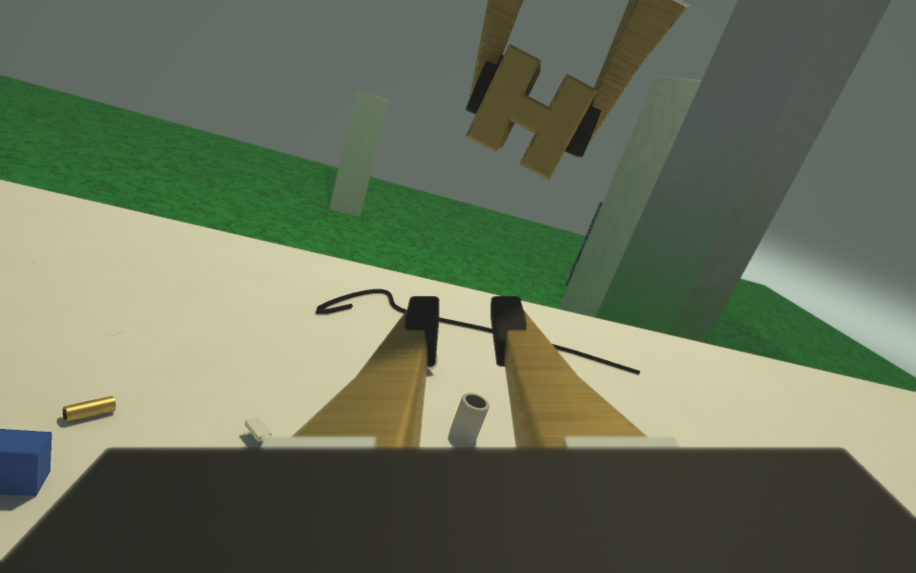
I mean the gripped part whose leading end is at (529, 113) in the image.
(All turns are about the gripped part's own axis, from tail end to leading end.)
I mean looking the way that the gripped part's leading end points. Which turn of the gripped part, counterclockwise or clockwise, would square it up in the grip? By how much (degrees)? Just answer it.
4.5° clockwise
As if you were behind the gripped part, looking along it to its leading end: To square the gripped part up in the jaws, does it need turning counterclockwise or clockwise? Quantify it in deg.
4.5° clockwise
